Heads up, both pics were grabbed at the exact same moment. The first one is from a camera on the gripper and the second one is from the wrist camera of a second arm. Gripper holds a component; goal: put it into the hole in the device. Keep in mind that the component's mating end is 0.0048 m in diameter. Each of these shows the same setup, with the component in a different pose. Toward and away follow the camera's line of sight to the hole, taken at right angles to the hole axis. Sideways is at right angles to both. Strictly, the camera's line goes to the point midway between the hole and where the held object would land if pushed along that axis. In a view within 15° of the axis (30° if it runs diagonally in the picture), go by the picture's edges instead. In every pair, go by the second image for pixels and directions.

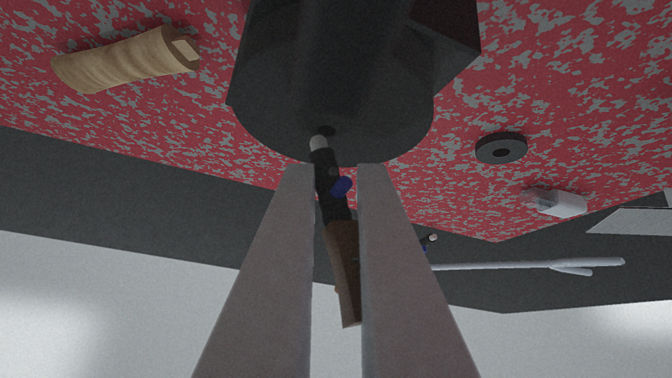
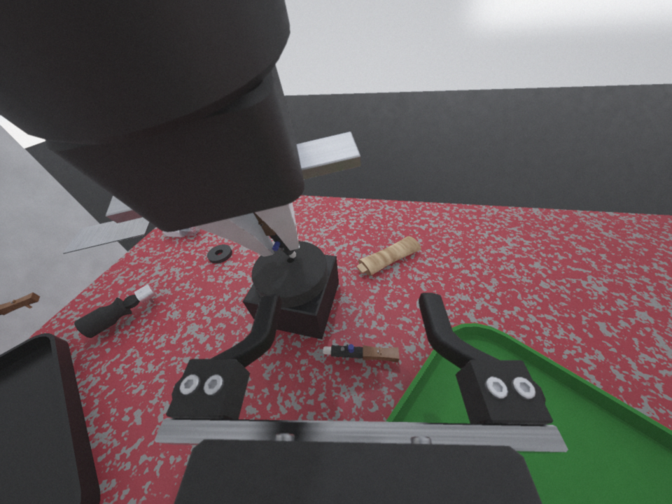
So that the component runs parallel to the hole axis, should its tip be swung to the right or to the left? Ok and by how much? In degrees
18° left

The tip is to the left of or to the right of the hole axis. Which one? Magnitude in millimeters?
2.8 mm right

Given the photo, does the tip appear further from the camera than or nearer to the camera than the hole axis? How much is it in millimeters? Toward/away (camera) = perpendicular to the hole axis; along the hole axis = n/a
2.0 mm further

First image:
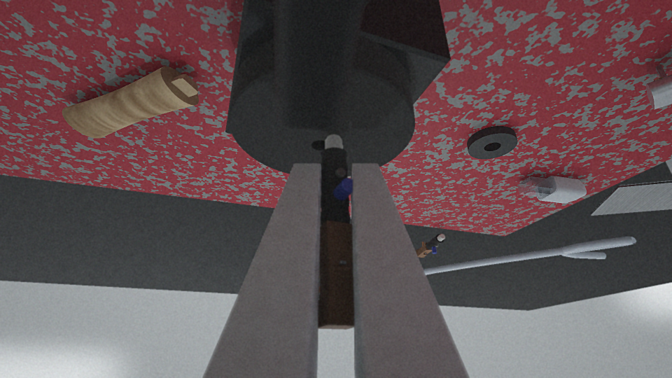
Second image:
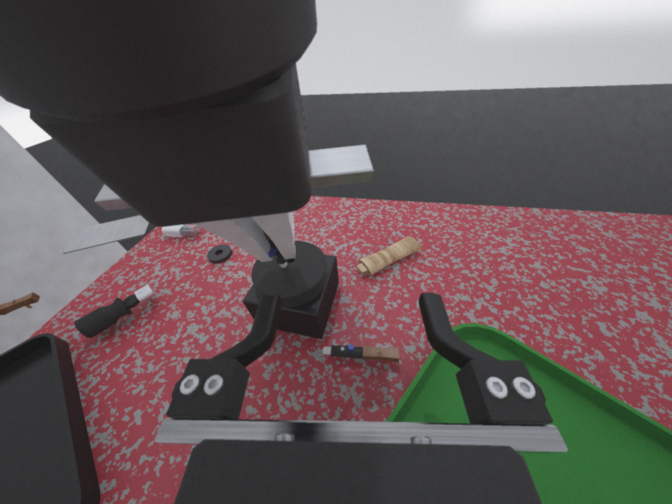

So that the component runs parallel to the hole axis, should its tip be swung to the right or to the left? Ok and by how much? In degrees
1° left

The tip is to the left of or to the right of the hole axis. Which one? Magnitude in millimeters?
5.5 mm left

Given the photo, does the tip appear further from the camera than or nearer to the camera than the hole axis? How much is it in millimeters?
5.0 mm nearer
